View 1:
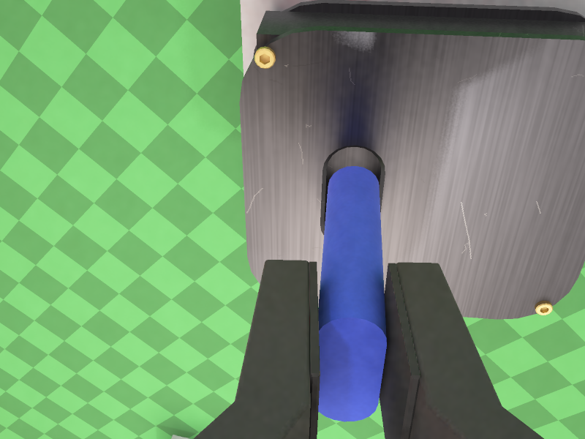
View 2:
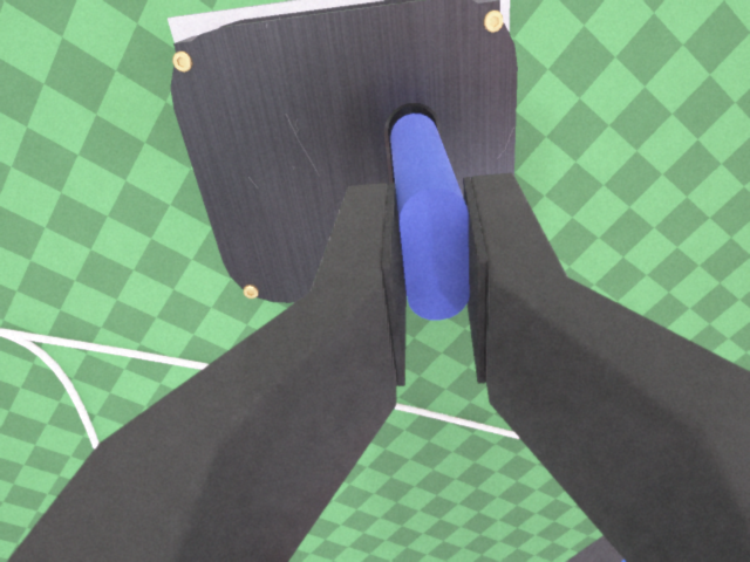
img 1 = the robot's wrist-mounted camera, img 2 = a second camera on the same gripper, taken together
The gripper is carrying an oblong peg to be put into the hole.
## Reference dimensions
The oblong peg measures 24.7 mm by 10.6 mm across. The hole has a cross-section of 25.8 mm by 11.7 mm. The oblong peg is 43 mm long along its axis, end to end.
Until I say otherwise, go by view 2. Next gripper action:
It's lined up and straight, so push it straight in.
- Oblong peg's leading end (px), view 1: (351, 215)
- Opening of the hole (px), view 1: (351, 199)
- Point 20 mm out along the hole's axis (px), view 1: (350, 258)
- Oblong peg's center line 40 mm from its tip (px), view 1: (348, 360)
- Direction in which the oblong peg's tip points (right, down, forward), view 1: [0.09, -0.59, 0.81]
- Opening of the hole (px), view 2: (415, 161)
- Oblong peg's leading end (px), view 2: (416, 167)
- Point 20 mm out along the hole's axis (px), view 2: (421, 192)
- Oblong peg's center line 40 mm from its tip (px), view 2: (434, 251)
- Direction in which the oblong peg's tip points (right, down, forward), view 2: [-0.01, -0.54, 0.84]
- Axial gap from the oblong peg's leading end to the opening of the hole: 5.5 mm
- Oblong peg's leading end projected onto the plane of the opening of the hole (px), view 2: (414, 159)
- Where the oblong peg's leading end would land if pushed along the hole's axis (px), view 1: (351, 201)
